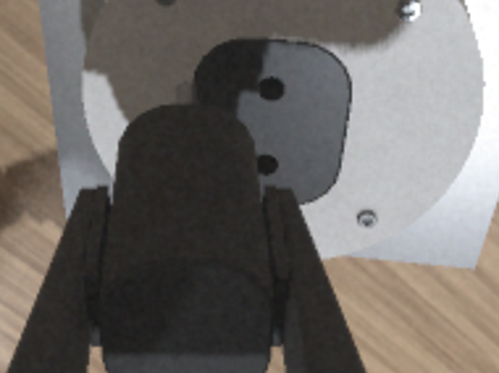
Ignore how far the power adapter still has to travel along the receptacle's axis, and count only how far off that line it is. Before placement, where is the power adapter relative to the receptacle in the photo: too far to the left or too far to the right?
It's too far to the left.

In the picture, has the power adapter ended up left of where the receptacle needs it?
Yes

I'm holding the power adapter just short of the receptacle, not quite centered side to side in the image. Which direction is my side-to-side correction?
Rightward.

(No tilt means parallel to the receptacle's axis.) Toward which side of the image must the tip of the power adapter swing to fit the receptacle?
Right
